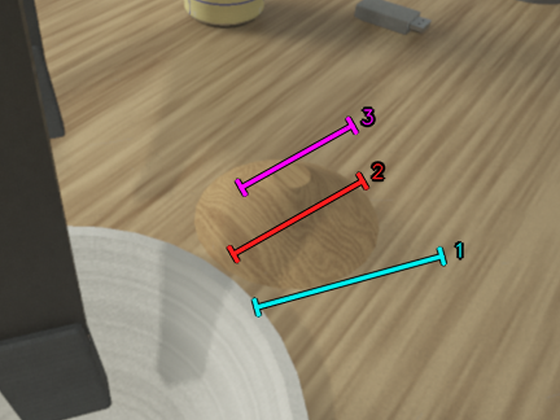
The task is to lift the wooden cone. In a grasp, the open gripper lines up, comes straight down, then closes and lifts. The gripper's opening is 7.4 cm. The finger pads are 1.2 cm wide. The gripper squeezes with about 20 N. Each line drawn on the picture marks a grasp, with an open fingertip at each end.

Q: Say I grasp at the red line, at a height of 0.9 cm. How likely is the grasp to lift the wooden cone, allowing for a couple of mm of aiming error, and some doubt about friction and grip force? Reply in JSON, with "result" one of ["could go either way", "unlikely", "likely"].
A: {"result": "unlikely"}
